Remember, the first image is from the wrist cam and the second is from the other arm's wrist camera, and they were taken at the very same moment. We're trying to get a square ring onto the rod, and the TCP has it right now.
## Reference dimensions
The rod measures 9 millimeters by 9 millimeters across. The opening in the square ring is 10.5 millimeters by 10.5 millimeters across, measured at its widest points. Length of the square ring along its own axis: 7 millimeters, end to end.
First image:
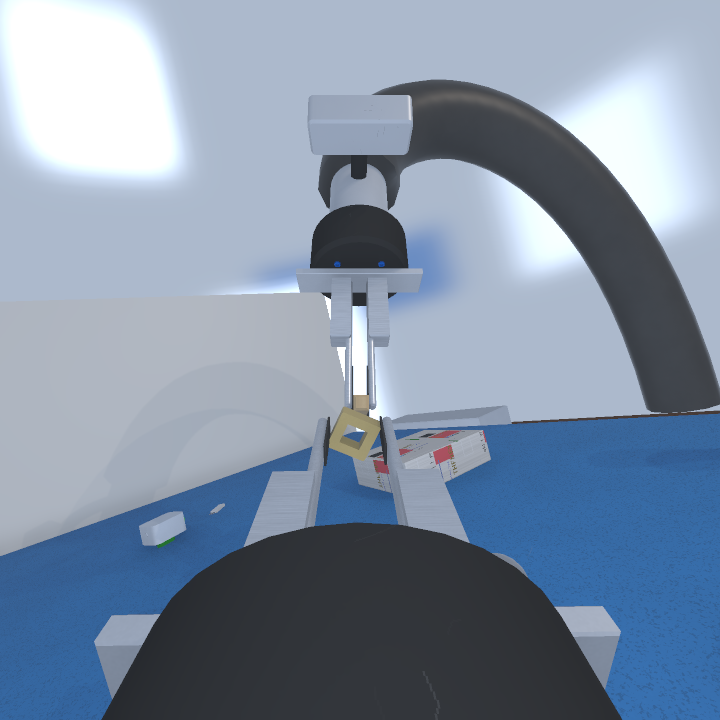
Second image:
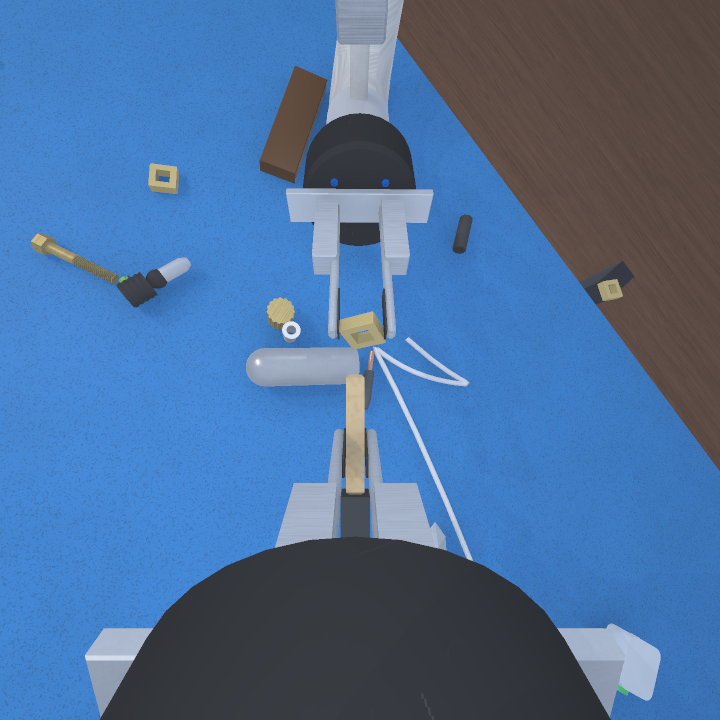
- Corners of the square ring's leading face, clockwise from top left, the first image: (343, 405), (380, 421), (363, 453), (327, 439)
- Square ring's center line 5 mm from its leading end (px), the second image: (362, 329)
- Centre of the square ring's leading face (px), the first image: (353, 430)
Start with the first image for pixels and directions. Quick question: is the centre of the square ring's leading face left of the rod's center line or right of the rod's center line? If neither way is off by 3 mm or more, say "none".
Left
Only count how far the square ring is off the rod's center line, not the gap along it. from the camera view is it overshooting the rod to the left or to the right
to the left
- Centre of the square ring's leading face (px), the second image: (362, 337)
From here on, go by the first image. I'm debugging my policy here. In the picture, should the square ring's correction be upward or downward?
Upward
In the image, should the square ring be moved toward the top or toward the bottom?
Top
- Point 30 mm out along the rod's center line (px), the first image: (362, 396)
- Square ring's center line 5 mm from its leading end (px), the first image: (353, 434)
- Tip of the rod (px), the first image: (361, 402)
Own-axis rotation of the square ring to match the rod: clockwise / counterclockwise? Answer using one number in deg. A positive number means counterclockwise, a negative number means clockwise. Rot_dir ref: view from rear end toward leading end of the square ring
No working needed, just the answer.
+24
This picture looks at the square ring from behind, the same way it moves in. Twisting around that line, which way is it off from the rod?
Clockwise.
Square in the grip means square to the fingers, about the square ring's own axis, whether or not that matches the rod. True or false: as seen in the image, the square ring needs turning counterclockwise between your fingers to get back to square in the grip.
True
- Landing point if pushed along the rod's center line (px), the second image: (362, 375)
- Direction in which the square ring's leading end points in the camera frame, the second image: [-0.03, 0.86, -0.50]
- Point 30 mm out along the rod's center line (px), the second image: (355, 315)
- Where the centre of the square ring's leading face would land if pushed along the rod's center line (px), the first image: (354, 430)
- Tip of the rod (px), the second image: (355, 374)
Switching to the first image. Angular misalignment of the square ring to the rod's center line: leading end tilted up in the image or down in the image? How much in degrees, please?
28° up
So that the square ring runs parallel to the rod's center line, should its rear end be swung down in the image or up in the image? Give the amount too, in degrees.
28° up
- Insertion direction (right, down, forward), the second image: [0.00, 1.00, -0.04]
